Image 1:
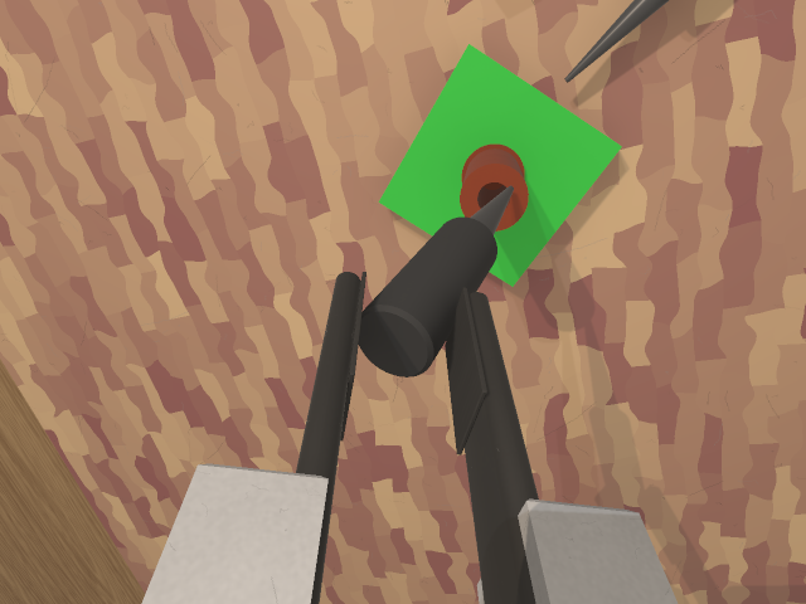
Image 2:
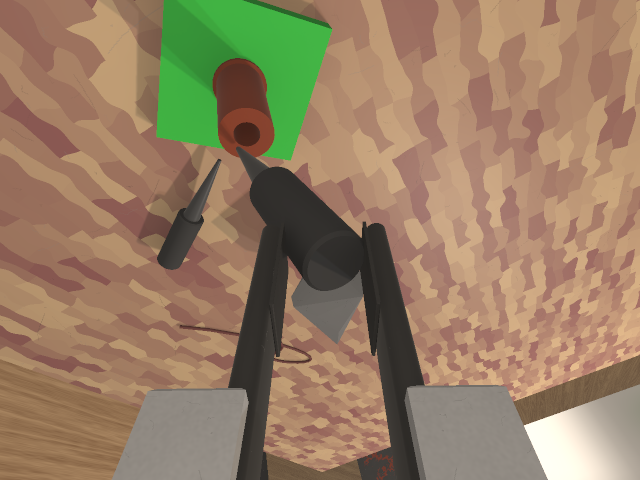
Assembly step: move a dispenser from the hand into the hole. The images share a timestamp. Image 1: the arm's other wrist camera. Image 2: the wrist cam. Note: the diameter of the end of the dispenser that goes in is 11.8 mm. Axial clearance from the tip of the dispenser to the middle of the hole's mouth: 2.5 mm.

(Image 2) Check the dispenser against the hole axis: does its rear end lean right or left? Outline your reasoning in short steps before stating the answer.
Tip at (238, 148)
50 mm back along its center line: (272, 188)
If it were straight, that would be at (245, 218)
The difference has a component of 30.1 px right
At about 2.71 px/mm, that's 30.1 / 2.71 = 11.1 mm
Its rear end leans asin(11.1 / 50) = 13° that way, so its tip points left
Answer: Right
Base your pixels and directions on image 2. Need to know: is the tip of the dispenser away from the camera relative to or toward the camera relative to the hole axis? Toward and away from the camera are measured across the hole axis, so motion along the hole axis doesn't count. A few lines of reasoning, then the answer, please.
Tip at (238, 148), hole at (246, 134)
Gap along the axis ≈ 2.5 mm
Pushed straight in, it lands at (237, 145)
Its miss has a component of 10.7 px away from the camera
Scale that way ≈ 1.92 px/mm
Offset = 10.7 / 1.92 = 5.6 mm
Answer: Away
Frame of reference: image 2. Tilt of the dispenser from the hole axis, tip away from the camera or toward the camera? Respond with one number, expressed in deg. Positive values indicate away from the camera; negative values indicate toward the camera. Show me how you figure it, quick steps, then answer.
Tip at (238, 148)
50 mm back along its center line: (272, 188)
If it were straight, that would be at (245, 218)
The difference has a component of 22.7 px toward the camera
At about 2.1 px/mm, that's 22.7 / 2.1 = 10.8 mm
Its rear end leans asin(10.8 / 50) = 12° that way, so its tip points away from the camera
Answer: 12
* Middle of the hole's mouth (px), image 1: (493, 198)
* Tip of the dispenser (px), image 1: (510, 188)
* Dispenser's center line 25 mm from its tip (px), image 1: (492, 213)
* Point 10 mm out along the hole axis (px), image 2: (248, 145)
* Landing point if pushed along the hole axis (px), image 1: (510, 187)
